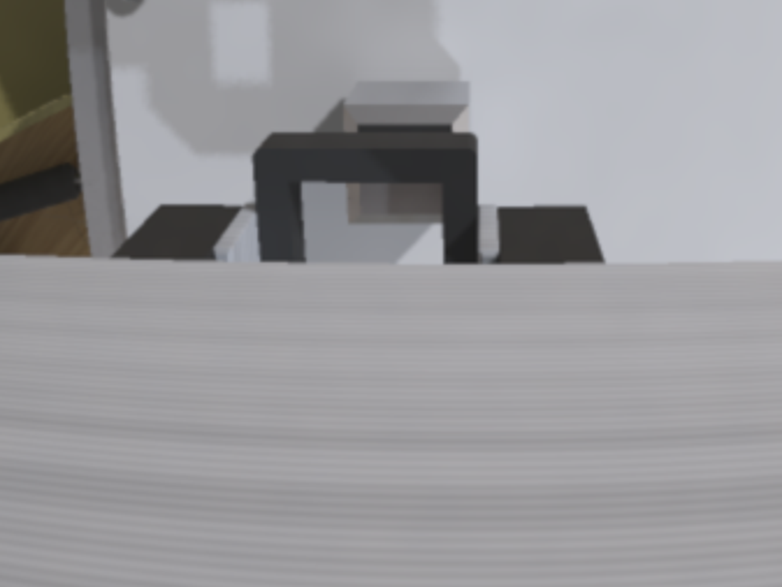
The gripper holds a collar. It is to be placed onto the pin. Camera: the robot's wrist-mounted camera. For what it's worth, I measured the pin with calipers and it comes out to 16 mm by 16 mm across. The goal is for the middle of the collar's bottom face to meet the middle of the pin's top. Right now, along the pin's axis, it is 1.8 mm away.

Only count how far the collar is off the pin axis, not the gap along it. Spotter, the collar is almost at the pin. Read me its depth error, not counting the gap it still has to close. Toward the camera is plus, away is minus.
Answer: -9 mm
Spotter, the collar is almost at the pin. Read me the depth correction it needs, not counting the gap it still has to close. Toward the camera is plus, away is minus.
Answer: +9 mm
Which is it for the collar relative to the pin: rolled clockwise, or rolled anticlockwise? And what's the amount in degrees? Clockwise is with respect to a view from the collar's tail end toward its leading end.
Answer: 0°
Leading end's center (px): (374,232)
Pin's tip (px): (405,169)
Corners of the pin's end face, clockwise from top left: (357,123), (453,123), (453,214), (360,214)
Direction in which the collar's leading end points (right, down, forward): [0.00, -0.27, 0.96]
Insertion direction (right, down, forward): [0.00, -0.27, 0.96]
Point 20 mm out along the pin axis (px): (392,224)
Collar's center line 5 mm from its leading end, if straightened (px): (369,246)
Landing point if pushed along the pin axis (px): (375,227)
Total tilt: 0°
